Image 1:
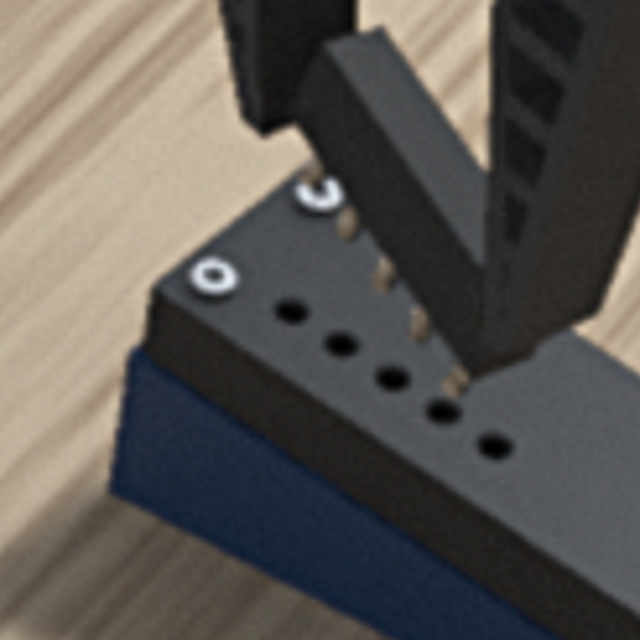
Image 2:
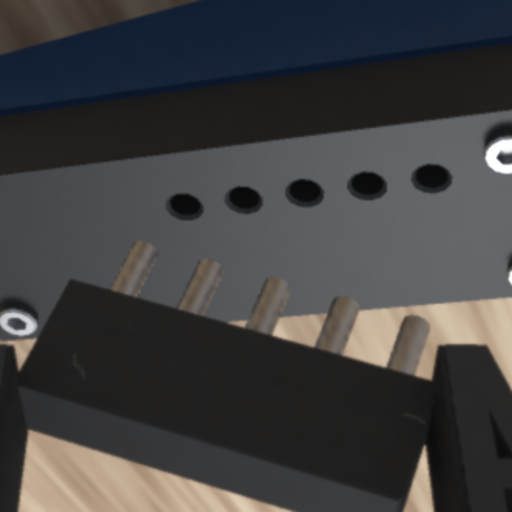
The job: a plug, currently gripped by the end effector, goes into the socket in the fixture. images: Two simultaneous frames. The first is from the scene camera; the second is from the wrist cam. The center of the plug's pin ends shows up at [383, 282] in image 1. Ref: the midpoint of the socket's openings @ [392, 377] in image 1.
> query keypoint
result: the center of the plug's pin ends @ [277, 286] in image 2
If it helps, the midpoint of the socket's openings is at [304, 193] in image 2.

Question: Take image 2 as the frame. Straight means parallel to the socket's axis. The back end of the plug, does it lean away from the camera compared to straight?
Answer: Yes

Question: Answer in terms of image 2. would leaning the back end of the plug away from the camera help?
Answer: no

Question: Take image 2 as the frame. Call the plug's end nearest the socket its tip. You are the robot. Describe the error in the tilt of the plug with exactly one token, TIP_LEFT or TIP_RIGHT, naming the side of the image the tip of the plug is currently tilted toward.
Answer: TIP_RIGHT

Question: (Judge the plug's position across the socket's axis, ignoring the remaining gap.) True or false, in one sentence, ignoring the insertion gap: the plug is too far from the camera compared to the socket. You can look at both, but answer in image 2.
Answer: False, it is not too far from the camera.

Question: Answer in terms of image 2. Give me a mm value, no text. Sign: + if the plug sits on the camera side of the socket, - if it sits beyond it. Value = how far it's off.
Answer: 5.8

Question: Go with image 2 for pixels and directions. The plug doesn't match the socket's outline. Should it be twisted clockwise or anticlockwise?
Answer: anticlockwise

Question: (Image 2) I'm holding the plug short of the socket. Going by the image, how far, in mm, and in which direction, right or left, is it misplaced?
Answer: 1.6 mm, left

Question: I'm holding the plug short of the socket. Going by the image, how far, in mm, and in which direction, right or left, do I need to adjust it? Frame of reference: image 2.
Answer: 1.6 mm, right
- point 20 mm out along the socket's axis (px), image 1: [415, 265]
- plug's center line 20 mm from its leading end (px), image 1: [434, 187]
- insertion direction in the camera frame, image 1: [-0.13, 0.67, 0.73]
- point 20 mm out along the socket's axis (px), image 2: [288, 314]
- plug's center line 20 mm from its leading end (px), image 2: [215, 429]
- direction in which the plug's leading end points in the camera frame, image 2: [0.34, -0.75, 0.57]
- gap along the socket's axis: 21.1 mm
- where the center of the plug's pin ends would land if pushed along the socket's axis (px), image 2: [296, 157]
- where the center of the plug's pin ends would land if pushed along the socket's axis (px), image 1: [359, 401]

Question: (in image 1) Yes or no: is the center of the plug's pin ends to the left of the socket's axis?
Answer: yes

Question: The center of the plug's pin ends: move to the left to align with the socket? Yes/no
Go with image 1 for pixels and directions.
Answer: no
